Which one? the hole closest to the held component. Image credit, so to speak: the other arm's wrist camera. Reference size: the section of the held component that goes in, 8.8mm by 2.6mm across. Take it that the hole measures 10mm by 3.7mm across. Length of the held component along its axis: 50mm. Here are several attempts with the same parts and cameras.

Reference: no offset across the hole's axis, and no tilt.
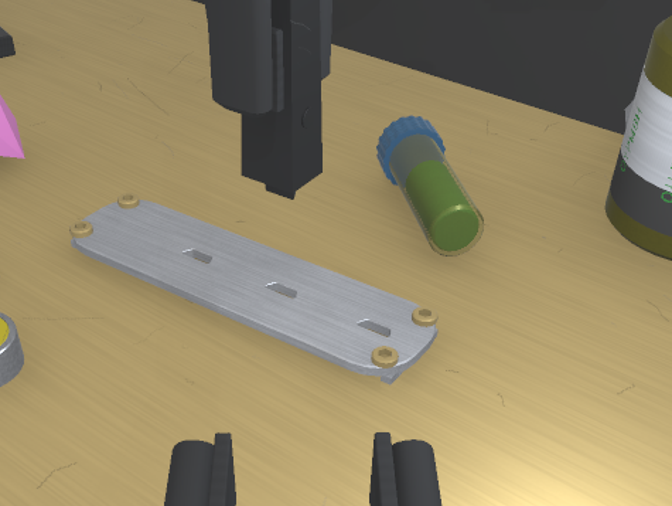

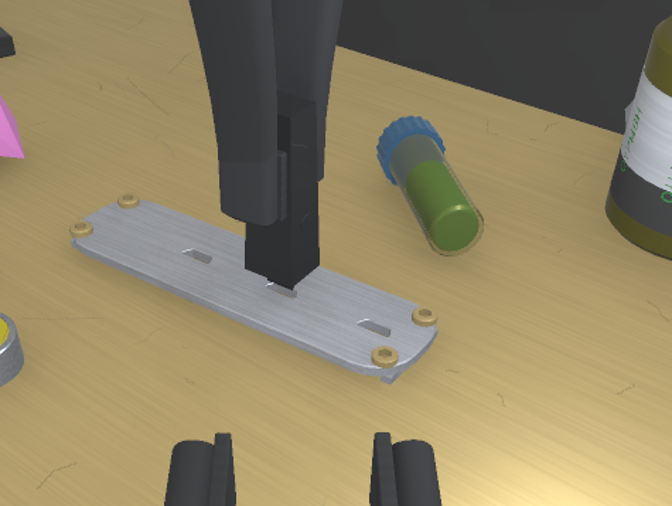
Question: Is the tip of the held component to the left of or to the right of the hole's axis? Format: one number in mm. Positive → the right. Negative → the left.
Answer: -0.1

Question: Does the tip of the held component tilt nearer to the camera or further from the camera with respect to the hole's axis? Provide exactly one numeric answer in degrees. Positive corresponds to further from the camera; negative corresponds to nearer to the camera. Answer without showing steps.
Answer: 0

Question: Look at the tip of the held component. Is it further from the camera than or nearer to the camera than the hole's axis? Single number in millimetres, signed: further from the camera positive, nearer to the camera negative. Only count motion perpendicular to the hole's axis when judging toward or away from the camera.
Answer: 0.0

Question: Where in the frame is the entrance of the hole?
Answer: (282, 289)

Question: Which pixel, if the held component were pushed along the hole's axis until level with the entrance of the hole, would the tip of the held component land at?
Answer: (282, 289)

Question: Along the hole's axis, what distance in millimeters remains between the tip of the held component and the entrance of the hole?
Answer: 2.0 mm

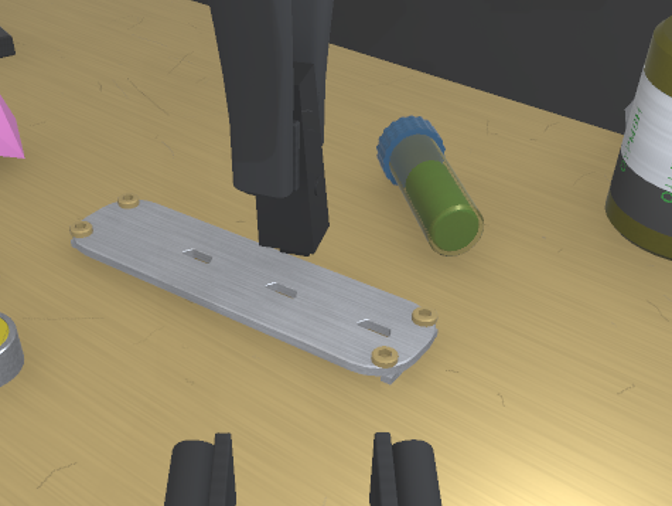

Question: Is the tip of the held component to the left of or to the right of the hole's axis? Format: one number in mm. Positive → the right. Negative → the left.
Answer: 3.6

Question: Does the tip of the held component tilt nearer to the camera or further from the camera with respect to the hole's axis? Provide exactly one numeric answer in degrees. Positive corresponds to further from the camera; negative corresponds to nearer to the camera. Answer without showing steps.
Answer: 4

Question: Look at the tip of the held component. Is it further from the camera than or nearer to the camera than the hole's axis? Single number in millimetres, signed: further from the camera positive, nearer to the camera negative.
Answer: 4.9

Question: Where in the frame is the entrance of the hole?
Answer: (282, 289)

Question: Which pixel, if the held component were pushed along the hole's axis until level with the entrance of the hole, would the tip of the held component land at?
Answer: (295, 279)

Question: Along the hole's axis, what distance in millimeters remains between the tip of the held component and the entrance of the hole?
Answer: 8.9 mm
